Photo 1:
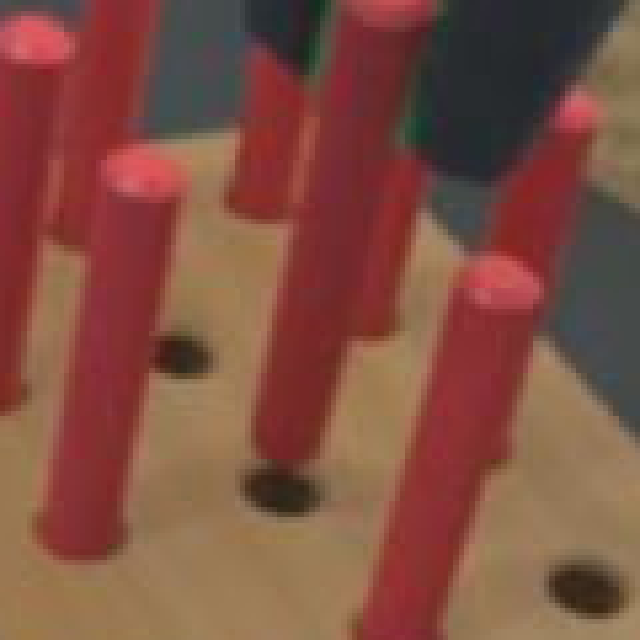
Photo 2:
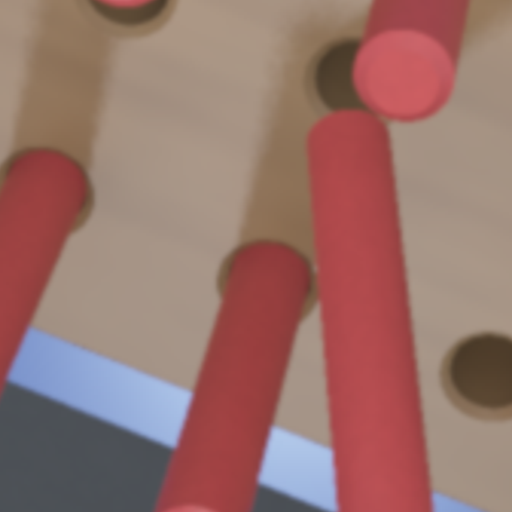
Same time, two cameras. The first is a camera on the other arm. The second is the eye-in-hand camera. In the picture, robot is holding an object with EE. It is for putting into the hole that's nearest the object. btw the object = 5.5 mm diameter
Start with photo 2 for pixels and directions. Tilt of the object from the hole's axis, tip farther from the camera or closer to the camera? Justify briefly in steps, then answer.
Tip at [347, 131]
20 mm back along its center line: [371, 371]
If it were straight, that would be at [306, 287]
The difference has a component of 75.9 px farther from the camera
At about 14.77 px/mm, that's 75.9 / 14.77 = 5.1 mm
Its back end leans asin(5.1 / 20) = 15° that way, so its tip points closer to the camera
Answer: Closer

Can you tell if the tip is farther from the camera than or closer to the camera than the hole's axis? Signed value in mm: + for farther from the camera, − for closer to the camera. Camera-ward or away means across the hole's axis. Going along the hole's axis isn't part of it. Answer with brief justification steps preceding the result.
Photo 2: tip at [347, 131], hole at [356, 85]
Photo 1: tip at [284, 440], hole at [281, 485]
Let g be the gap along the axis, d the offset away from photo 2's camera, and s the offset to the right in photo 2
s ≈ 0.2 mm
In photo 2 it looks 3.1 mm out along the axis: 0.45 g + 0.89 d = 3.1
In photo 1 it looks 3.1 mm out along the axis: 0.78 g - 0.45 d - 0.43 s = 3.1
Solving: g = 4.7 mm, d = 1.1 mm
Answer: +1.1

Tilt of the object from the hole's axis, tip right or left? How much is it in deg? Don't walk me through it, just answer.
Left, 14 deg
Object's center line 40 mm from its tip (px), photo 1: [365, 99]
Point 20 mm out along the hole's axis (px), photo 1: [335, 263]
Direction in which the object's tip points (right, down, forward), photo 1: [0.05, 0.56, 0.83]
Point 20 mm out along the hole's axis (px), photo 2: [317, 232]
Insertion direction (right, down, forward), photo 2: [0.10, -0.33, 0.94]
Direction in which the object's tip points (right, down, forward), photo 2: [-0.09, -0.61, 0.79]
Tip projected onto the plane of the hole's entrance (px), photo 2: [355, 99]
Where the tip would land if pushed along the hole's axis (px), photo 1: [272, 491]

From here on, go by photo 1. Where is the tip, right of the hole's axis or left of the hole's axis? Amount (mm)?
Left, 0.6 mm

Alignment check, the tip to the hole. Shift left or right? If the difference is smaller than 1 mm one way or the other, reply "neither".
neither

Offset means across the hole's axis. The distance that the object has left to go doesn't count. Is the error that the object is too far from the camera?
No

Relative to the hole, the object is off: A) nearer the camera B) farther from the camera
A
